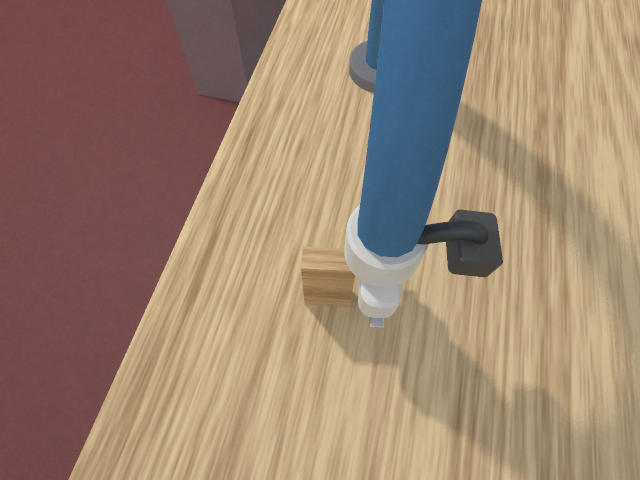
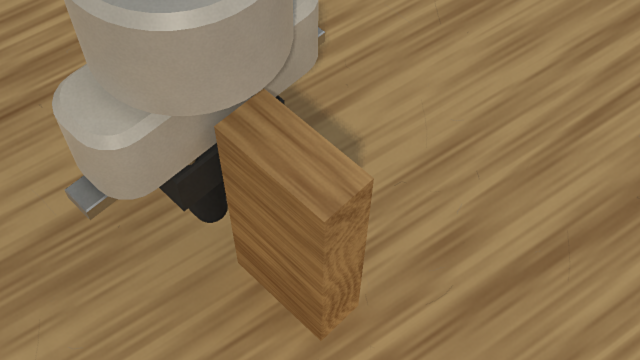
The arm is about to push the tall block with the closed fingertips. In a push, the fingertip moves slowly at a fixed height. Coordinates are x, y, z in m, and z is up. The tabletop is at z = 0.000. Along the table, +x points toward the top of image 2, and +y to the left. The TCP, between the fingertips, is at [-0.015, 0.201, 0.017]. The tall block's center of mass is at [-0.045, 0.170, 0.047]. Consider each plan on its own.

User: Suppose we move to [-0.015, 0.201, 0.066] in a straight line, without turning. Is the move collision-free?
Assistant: Yes

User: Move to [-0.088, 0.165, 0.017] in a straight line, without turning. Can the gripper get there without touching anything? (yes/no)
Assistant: no

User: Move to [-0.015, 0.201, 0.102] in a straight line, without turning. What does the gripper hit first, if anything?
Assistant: Nothing
